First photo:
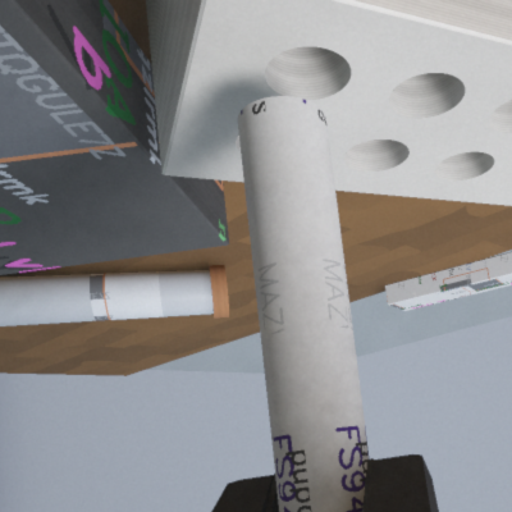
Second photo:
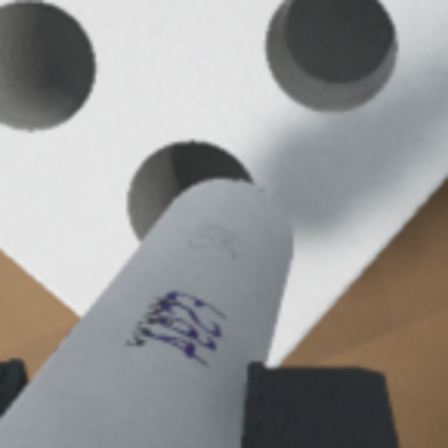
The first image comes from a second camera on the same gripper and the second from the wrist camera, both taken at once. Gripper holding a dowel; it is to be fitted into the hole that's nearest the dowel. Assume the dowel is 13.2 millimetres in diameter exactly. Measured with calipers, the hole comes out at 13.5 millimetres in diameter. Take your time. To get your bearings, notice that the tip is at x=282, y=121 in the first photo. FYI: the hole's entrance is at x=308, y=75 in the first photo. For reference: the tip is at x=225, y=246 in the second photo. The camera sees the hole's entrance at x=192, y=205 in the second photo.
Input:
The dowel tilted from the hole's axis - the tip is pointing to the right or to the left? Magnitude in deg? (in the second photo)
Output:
0 deg

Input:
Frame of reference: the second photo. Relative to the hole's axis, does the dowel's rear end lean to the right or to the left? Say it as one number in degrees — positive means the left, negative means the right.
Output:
0

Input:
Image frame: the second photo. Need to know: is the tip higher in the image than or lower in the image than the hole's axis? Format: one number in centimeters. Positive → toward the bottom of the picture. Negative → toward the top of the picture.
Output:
0.26

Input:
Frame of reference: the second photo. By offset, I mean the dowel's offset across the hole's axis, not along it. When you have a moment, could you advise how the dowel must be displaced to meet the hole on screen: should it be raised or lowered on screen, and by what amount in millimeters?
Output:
Raised, 2.6 mm
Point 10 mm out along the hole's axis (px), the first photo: x=316, y=134
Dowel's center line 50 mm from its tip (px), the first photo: x=321, y=449
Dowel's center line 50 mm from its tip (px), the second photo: x=149, y=401
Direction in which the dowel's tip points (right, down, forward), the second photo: [0.00, -0.11, 0.99]
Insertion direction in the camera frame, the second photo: [0.00, -0.12, 0.99]
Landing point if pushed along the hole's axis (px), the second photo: x=233, y=230
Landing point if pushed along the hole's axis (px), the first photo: x=276, y=72
